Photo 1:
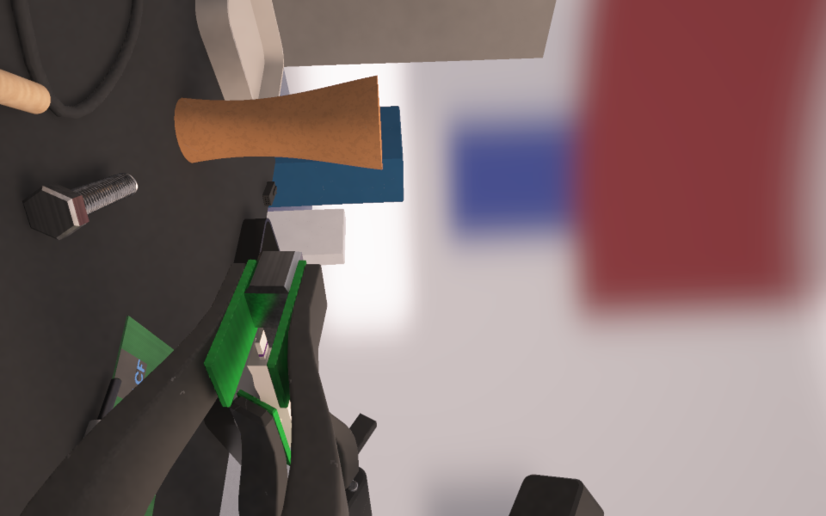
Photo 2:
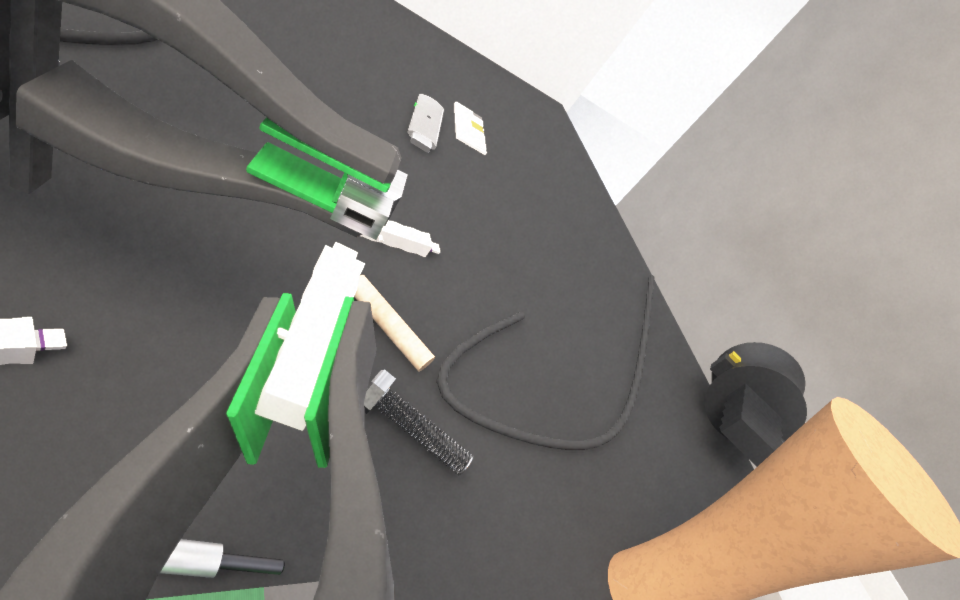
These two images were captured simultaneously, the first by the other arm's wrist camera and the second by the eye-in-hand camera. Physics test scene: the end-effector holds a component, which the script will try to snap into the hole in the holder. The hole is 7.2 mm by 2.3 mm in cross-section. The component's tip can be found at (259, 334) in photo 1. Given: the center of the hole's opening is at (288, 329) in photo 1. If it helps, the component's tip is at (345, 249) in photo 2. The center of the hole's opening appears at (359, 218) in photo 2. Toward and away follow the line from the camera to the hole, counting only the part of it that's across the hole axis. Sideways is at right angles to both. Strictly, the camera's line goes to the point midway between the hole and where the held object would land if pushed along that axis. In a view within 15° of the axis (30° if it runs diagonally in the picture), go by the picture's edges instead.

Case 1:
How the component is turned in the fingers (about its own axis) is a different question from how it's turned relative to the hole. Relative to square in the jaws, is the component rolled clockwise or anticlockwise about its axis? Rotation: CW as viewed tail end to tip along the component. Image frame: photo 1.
Clockwise
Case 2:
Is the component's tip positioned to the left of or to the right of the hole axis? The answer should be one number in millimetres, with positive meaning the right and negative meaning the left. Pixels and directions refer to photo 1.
-8.2
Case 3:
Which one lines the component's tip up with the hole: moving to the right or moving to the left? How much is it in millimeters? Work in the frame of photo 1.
8.2 mm right
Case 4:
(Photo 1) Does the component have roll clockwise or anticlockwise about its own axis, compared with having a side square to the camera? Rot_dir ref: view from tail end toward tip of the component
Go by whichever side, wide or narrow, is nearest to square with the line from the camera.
Anticlockwise
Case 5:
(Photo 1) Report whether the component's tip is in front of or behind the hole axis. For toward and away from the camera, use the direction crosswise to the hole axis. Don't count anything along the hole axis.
Behind
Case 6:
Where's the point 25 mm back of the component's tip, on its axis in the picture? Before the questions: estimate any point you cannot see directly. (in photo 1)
(275, 385)
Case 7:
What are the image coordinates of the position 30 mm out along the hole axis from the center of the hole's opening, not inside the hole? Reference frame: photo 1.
(304, 390)
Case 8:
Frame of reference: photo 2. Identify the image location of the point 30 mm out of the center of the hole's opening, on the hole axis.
(332, 289)
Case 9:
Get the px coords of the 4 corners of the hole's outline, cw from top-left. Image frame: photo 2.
(347, 208), (373, 220), (370, 227), (344, 215)
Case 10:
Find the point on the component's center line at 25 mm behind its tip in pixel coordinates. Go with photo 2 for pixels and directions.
(323, 309)
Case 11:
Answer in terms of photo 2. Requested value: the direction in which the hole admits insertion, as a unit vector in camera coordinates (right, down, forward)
[0.04, -0.65, 0.76]
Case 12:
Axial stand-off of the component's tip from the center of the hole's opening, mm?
2.7 mm
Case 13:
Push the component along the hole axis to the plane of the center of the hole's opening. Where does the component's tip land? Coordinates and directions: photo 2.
(347, 243)
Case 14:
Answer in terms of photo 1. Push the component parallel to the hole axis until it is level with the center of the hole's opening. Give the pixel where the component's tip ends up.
(257, 328)
